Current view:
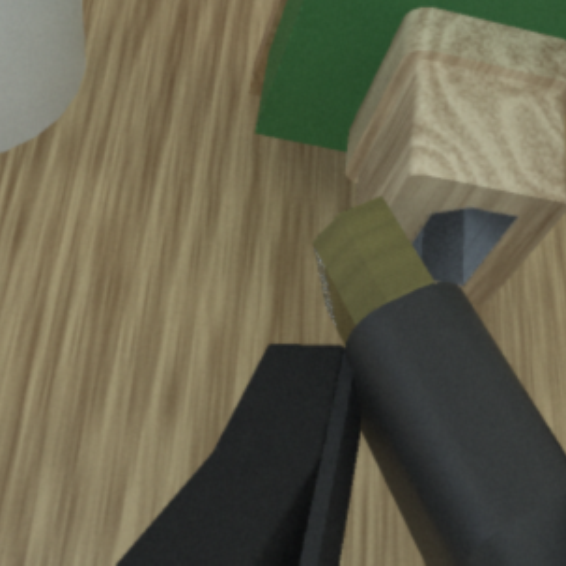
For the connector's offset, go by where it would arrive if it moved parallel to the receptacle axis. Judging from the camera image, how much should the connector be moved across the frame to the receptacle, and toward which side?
12.6 mm toward the right

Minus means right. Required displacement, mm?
-12.6 mm

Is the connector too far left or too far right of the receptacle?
left

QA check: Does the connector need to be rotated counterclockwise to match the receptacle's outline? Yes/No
No

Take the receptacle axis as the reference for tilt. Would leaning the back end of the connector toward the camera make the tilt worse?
Yes

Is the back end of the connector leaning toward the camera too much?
Yes

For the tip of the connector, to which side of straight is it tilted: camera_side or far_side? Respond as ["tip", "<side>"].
["tip", "far_side"]

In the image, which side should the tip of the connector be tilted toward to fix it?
Right

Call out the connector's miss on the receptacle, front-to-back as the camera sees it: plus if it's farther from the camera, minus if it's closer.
-2.5 mm

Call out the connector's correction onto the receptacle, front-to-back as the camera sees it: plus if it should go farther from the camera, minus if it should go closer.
+2.5 mm
